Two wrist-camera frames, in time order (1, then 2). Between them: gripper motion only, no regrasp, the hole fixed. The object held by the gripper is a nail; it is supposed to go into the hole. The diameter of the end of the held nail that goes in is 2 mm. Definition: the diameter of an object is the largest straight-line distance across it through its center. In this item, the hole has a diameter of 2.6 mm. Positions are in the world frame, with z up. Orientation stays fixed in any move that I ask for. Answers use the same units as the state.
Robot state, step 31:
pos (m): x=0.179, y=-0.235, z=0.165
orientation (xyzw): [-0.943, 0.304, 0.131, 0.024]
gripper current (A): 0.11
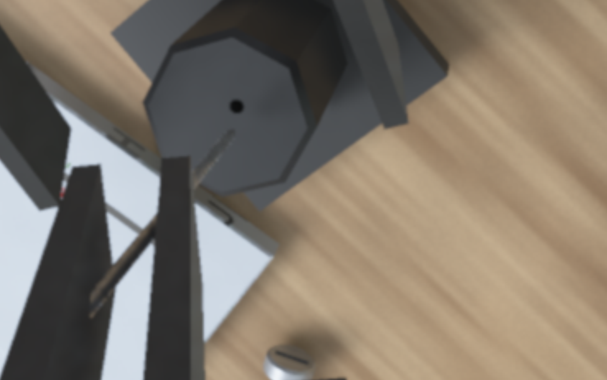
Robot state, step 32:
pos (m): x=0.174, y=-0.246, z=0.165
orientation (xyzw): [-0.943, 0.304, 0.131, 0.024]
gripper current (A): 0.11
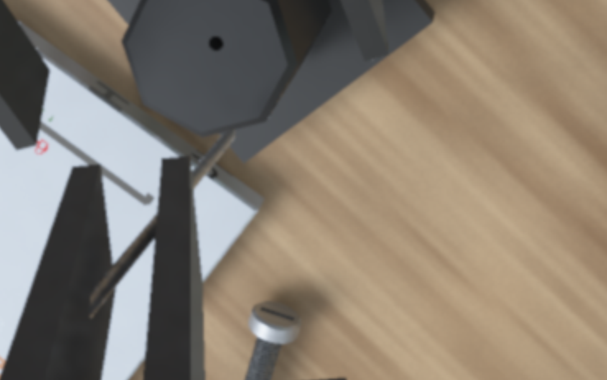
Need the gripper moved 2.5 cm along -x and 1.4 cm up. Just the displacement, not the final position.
x=-0.025, y=0.000, z=0.014
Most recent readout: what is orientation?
[-0.943, 0.304, 0.131, 0.024]
